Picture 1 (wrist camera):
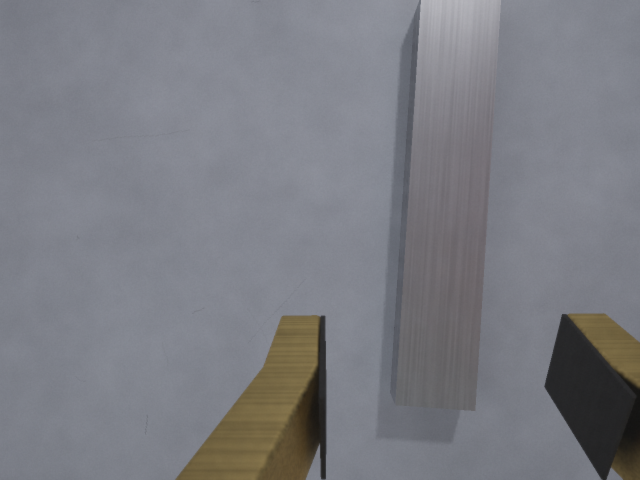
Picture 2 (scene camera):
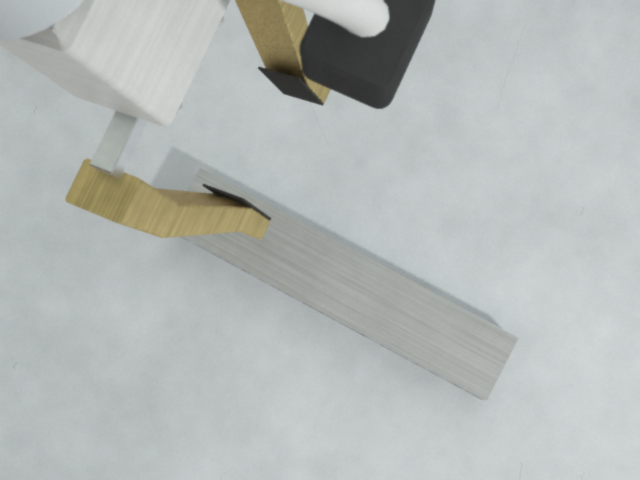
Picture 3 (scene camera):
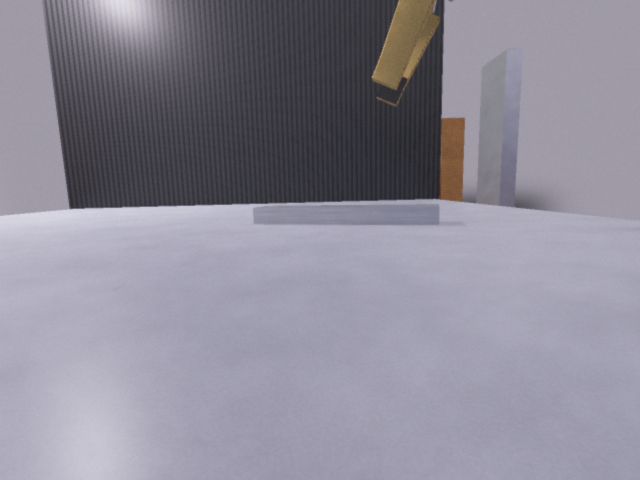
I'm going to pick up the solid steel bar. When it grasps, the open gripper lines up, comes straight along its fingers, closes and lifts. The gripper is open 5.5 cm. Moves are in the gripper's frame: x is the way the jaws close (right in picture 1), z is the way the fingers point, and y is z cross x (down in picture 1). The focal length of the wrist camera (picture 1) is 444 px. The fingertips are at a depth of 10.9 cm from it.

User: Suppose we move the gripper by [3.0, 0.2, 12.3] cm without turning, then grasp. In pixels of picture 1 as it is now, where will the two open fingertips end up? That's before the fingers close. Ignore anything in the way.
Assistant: [387, 195] and [499, 193]

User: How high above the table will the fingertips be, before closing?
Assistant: 1.2 cm

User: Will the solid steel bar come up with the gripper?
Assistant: Yes.

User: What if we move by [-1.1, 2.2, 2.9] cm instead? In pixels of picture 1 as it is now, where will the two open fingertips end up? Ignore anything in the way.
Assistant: [294, 350] and [463, 349]

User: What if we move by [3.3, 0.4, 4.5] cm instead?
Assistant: [424, 275] and [589, 274]
